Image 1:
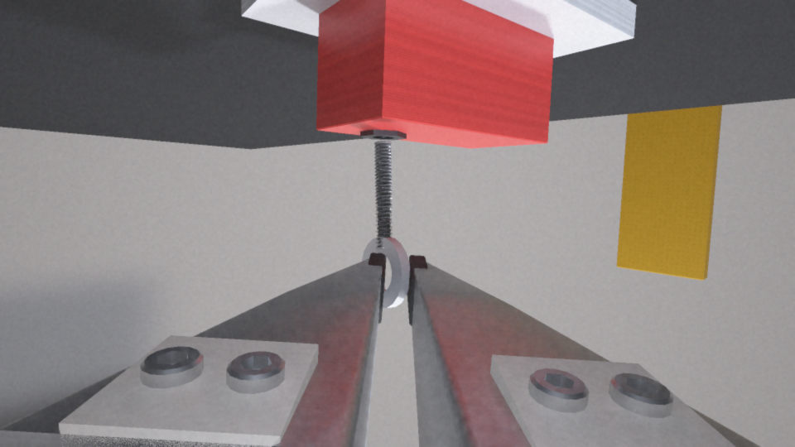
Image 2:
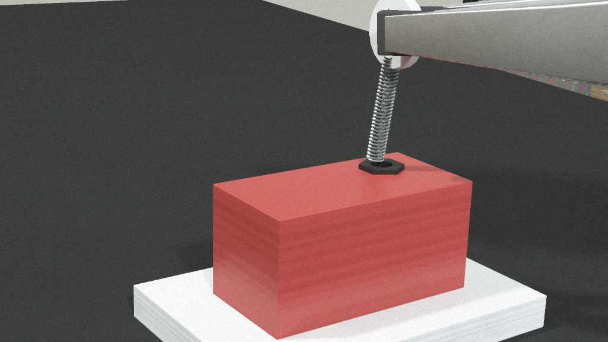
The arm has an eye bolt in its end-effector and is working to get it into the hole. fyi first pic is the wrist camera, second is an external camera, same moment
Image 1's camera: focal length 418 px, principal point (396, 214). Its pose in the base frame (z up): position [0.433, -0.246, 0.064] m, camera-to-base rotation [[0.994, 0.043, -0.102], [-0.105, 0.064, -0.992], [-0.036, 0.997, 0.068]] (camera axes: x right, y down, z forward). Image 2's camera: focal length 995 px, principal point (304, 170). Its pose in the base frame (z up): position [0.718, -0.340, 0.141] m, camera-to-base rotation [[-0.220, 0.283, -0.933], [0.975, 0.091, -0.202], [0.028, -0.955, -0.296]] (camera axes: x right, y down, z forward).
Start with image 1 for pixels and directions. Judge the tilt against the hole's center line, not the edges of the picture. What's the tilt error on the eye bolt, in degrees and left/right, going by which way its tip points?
3° left
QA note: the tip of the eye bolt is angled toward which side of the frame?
Left
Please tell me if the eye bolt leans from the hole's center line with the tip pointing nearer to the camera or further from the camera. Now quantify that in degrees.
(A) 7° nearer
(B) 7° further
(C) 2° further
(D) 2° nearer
B
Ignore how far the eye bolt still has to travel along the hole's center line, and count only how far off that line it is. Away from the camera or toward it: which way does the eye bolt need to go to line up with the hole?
toward
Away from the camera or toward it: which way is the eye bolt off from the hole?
away
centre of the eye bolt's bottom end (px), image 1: (383, 142)
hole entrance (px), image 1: (383, 137)
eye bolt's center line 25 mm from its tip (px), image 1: (384, 218)
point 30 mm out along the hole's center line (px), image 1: (380, 230)
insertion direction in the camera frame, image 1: [0.04, -1.00, -0.07]
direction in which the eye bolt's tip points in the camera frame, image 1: [-0.01, -1.00, 0.05]
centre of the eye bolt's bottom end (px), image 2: (375, 158)
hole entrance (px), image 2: (381, 164)
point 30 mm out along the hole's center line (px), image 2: (386, 72)
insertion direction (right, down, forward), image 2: [-0.03, 0.95, 0.30]
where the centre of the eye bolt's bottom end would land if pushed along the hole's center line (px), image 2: (374, 163)
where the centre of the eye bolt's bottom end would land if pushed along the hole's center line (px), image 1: (383, 138)
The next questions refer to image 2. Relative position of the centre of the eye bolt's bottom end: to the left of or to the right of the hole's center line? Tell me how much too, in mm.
2 mm left
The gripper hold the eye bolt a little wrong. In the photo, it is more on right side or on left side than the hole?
Left side
